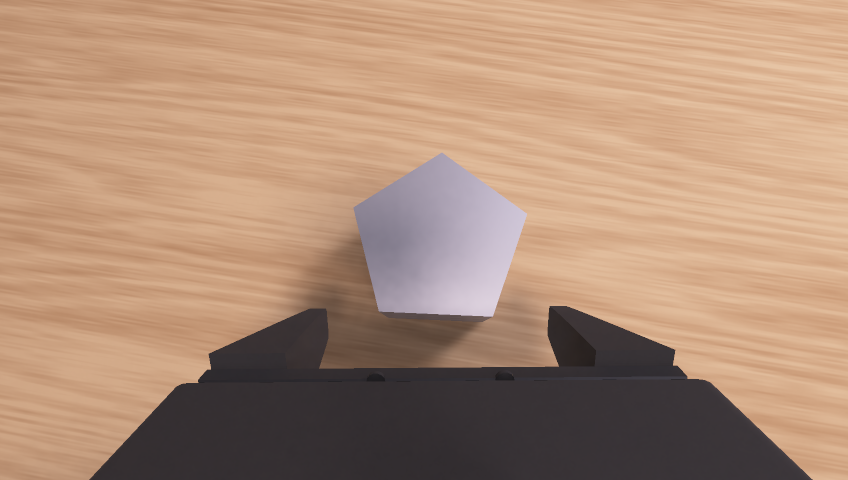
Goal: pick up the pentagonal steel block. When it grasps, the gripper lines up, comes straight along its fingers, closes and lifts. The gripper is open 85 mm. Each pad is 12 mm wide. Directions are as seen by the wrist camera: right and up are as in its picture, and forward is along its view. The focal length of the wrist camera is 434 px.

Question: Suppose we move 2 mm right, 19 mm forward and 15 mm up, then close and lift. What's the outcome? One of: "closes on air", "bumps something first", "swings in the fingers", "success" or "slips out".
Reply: closes on air

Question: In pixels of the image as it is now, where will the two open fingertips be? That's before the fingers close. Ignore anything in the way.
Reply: (343, 278) and (541, 276)

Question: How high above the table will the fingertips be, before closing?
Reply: 53 mm

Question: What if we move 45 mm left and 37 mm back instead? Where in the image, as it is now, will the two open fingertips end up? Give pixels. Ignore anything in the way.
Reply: (149, 346) and (431, 343)

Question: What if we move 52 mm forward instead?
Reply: (350, 302) and (518, 301)

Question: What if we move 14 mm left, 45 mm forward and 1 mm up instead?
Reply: (318, 302) and (492, 300)

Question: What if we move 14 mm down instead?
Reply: (327, 358) and (548, 356)

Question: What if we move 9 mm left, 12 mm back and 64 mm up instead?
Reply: (296, 151) and (533, 147)

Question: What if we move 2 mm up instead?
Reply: (327, 316) and (548, 314)

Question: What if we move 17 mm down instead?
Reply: (327, 366) and (548, 364)
